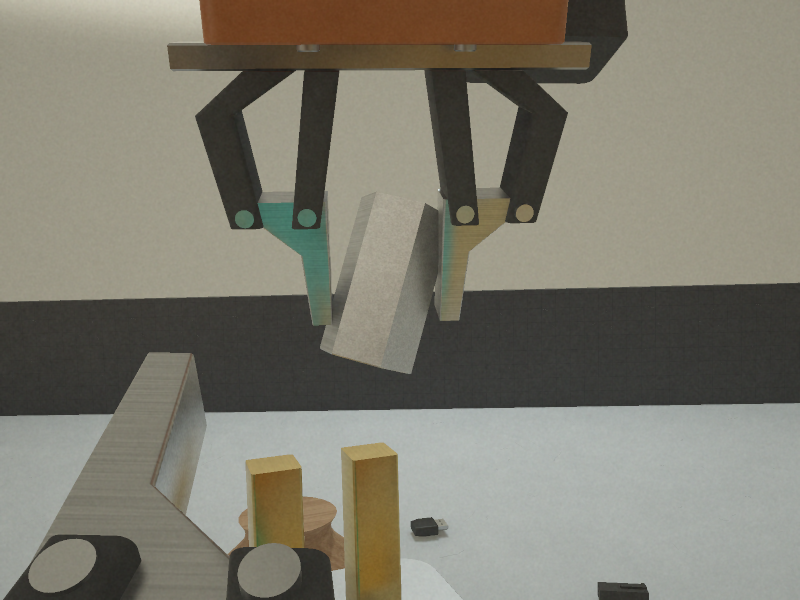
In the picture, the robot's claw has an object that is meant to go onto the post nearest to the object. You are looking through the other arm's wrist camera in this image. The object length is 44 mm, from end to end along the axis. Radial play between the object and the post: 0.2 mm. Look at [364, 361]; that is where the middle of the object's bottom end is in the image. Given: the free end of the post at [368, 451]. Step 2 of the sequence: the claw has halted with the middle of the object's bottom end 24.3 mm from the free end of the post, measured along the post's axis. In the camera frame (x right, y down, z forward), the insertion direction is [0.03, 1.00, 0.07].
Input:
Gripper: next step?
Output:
Swing the object's upper end 17° left and 6° towards the camera, pivoting on its lower end. Shift the object 2.1 mm towards the camera. Then push it straight on.
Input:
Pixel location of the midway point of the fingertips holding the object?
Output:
[385, 314]
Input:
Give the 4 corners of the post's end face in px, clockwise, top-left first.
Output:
[340, 447], [383, 442], [398, 454], [352, 460]
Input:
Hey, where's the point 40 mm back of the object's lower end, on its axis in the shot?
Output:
[402, 221]
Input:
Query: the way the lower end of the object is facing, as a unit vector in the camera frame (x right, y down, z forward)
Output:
[-0.26, 0.96, -0.06]
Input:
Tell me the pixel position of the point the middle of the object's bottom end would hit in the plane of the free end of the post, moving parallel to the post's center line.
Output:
[367, 448]
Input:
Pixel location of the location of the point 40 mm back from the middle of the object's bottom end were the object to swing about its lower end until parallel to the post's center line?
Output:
[360, 213]
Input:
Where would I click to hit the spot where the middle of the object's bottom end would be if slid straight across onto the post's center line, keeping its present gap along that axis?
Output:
[366, 362]
